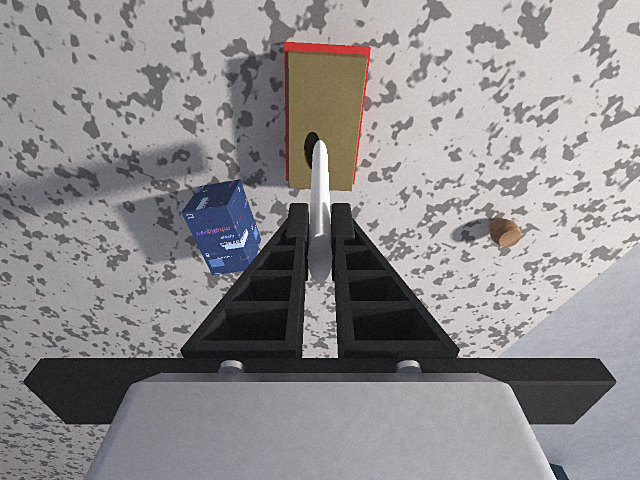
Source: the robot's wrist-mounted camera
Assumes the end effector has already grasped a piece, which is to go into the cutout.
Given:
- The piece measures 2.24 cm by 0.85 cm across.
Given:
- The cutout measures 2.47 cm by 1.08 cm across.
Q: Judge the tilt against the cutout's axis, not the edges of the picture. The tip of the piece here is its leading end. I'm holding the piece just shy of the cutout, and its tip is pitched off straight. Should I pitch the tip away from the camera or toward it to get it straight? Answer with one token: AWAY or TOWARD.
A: AWAY

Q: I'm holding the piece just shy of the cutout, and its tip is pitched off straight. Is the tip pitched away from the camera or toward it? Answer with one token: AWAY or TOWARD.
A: TOWARD

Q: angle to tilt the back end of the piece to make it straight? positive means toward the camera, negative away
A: +2°

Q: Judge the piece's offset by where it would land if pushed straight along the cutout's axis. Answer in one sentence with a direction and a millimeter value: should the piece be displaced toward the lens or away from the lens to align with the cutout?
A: It should be displaced 4.8 mm away from the lens.

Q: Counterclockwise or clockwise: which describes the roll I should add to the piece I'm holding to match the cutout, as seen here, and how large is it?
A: Clockwise, 3°.

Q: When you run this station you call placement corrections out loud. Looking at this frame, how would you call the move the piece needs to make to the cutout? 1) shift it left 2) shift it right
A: 1
